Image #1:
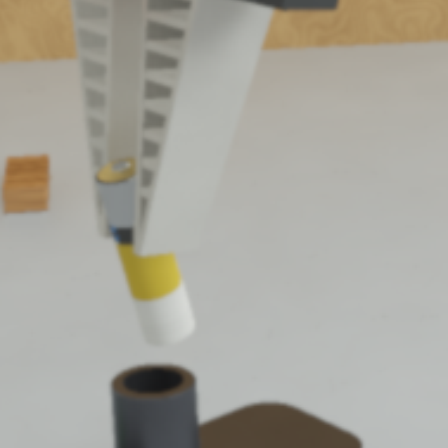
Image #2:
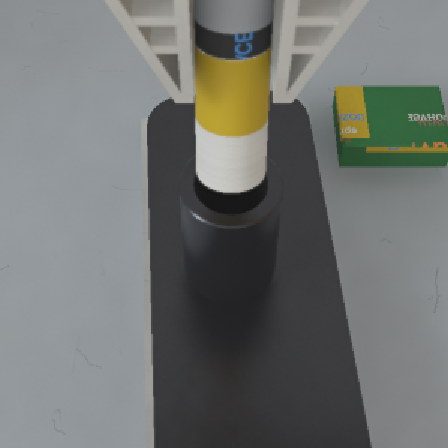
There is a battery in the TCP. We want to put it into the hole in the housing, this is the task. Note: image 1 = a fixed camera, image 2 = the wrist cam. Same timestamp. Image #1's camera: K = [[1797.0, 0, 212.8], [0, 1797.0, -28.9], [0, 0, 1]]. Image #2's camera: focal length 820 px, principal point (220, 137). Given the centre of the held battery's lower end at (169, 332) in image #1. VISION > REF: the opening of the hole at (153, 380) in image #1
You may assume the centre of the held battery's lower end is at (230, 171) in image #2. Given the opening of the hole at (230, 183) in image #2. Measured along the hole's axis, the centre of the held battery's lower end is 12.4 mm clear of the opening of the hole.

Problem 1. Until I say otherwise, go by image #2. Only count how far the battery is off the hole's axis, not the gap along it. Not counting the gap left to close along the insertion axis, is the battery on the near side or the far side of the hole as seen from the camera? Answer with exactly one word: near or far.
near

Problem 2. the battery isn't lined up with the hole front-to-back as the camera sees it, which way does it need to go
back, away from the camera

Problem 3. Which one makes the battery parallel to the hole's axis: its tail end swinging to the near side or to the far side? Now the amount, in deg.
13.9° to the near side
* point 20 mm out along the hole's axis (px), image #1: (149, 310)
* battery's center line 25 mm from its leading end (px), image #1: (145, 252)
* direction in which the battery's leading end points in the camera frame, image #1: [0.25, 0.91, 0.32]
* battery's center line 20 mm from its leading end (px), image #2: (232, 91)
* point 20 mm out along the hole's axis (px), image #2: (231, 126)
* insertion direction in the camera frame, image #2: [0.00, 0.63, 0.78]
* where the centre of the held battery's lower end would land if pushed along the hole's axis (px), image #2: (230, 205)
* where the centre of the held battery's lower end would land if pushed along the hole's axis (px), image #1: (172, 374)
